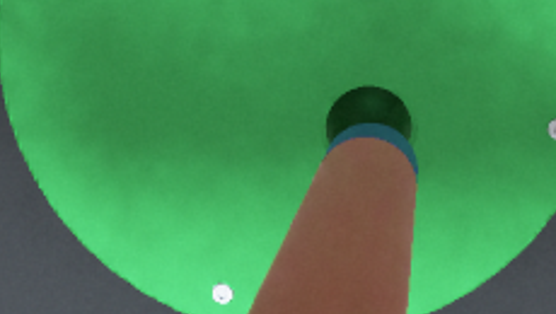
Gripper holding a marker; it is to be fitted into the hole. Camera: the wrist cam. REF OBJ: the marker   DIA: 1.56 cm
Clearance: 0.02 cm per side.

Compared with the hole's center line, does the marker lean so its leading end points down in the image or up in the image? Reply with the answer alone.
down

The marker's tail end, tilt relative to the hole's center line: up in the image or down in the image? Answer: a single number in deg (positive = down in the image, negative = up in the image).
-3.7

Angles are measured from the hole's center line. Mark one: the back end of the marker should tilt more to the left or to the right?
right

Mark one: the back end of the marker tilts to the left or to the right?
left

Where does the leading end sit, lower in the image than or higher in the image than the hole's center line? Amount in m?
lower, 0.0011 m

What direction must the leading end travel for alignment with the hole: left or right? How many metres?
right, 0.0002 m
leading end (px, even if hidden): [370, 167]
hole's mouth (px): [368, 129]
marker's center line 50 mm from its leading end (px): [347, 255]
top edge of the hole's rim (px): [369, 87]
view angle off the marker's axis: 12.9 degrees
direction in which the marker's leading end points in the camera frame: [0.08, 0.04, 1.00]
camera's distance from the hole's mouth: 20.5 cm

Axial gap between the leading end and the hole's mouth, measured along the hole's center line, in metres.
Unclear when looking along the axis: probably 0.0040 to 0.0260 m. A side view would settle it.
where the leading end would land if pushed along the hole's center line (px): [367, 134]
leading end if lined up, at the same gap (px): [372, 161]
